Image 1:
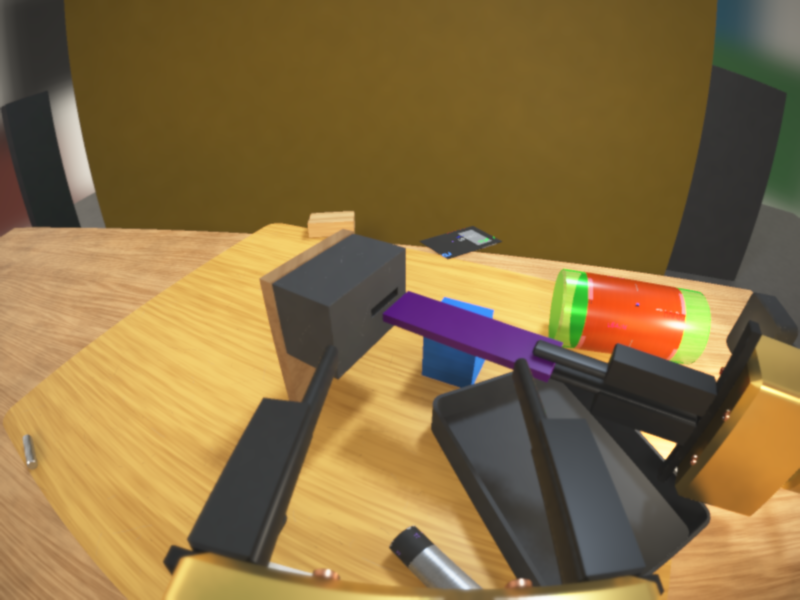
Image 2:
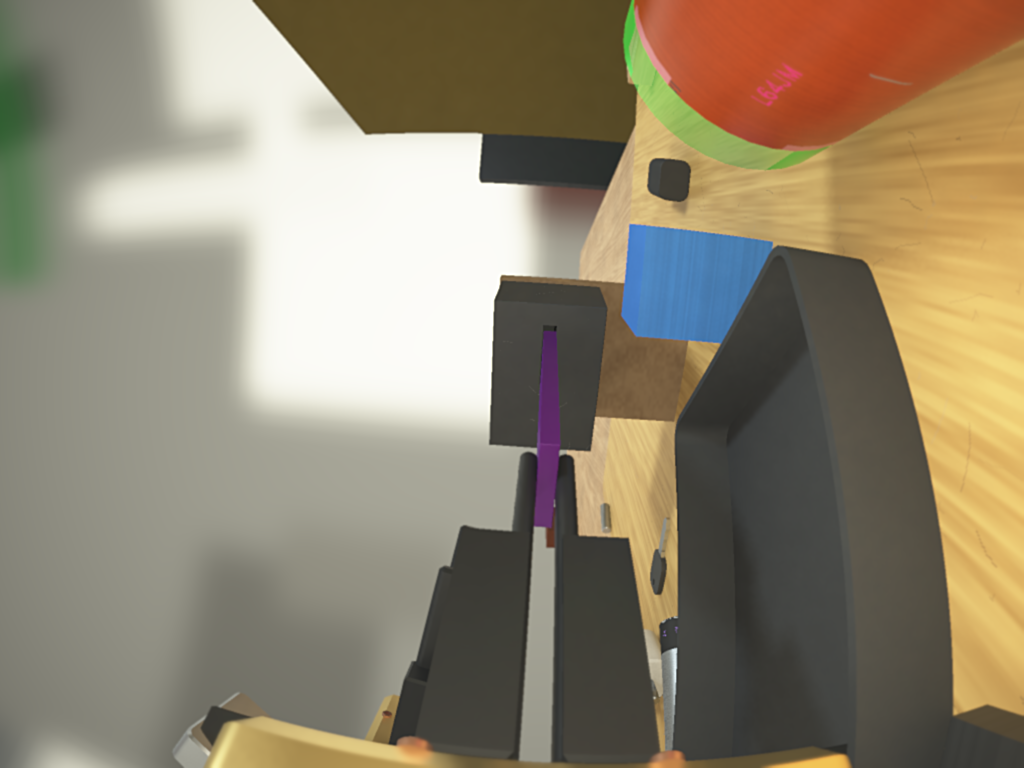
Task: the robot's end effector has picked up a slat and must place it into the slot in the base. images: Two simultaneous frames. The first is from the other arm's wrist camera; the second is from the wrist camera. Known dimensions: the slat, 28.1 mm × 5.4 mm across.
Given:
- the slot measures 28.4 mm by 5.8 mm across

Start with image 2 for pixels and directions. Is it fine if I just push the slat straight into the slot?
Yes. It's lined up and straight, so slide it straight in.

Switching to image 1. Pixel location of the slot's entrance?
(385, 301)

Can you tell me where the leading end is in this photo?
(395, 305)

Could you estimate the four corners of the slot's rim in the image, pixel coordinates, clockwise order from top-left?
(371, 309), (397, 286), (398, 294), (371, 317)

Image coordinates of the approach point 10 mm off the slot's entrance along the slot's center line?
(399, 306)

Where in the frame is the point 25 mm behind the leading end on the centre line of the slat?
(433, 318)

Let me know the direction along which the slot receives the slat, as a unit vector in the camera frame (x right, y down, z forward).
[-0.85, -0.29, 0.44]

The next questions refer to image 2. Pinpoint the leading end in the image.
(547, 361)

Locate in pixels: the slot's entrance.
(548, 355)

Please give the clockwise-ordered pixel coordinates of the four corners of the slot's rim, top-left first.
(543, 325), (556, 326), (552, 385), (539, 384)

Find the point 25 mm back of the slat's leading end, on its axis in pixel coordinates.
(547, 384)

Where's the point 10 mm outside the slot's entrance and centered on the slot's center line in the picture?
(548, 363)

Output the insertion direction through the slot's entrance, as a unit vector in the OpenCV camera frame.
[0.07, -0.40, 0.92]

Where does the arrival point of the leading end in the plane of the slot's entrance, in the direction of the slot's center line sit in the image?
(548, 355)

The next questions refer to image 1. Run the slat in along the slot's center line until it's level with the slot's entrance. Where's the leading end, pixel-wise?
(385, 301)

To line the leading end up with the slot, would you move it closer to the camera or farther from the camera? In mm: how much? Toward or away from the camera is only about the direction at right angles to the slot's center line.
0.0 mm

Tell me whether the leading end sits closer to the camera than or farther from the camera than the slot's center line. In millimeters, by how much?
0.0 mm
